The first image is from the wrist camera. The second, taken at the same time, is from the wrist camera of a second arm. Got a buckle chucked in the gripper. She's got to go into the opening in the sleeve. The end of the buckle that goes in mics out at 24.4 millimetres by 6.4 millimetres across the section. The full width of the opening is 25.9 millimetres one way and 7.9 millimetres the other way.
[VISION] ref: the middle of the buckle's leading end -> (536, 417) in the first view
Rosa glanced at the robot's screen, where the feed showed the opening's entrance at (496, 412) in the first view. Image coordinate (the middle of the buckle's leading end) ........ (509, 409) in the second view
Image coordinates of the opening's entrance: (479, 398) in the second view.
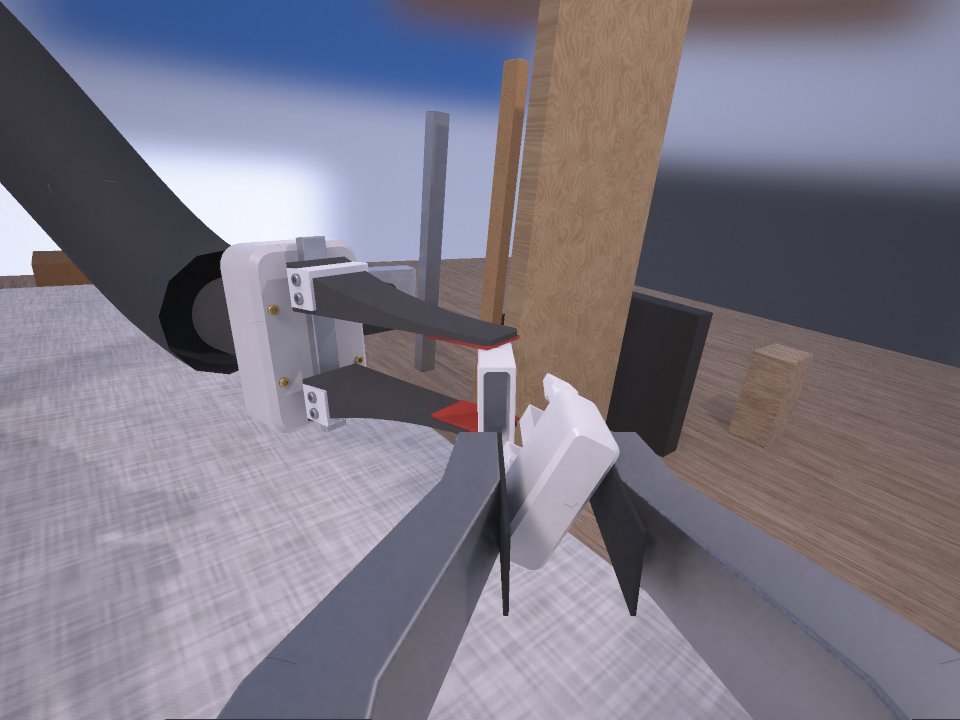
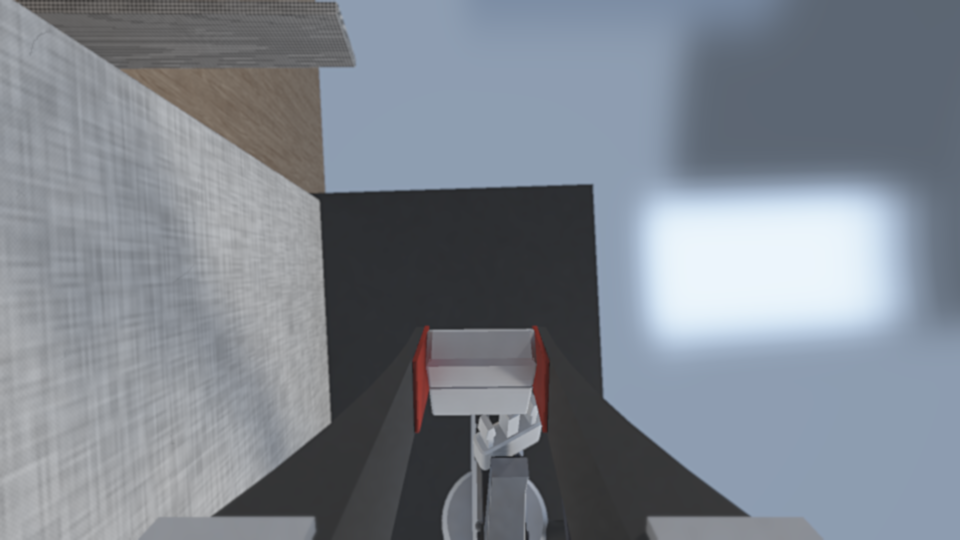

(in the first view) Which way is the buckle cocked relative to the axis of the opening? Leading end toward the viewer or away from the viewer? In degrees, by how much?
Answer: away, 2 degrees
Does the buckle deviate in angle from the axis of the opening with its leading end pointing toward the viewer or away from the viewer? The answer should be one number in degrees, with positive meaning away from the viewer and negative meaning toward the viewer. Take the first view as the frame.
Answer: +2
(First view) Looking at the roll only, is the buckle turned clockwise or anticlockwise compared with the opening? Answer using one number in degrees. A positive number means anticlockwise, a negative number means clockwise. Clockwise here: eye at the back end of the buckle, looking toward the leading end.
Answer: -27
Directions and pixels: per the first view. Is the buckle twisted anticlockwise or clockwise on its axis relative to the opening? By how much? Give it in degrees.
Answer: clockwise, 27 degrees
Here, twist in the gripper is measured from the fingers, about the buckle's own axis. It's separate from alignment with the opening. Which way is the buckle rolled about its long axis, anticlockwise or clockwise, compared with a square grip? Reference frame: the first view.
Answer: clockwise
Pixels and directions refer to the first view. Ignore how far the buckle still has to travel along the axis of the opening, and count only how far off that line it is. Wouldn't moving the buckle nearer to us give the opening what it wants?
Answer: No
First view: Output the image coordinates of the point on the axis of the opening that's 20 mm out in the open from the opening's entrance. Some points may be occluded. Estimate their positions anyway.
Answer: (499, 444)
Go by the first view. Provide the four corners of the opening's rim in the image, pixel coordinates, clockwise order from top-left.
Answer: (483, 371), (510, 371), (508, 450), (483, 450)
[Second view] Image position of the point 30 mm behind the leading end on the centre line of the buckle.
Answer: (507, 441)
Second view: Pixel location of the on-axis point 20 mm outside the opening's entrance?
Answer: (478, 423)
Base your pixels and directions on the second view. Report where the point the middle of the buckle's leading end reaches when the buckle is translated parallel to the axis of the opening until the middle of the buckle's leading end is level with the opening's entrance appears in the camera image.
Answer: (515, 373)
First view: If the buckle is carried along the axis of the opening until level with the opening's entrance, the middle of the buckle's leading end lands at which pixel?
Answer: (525, 375)
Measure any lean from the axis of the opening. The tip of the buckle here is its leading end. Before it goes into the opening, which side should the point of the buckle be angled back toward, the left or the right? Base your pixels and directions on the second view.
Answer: It should be angled back toward the right.
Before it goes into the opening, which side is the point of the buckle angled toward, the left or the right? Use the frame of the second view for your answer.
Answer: It's angled toward the left.
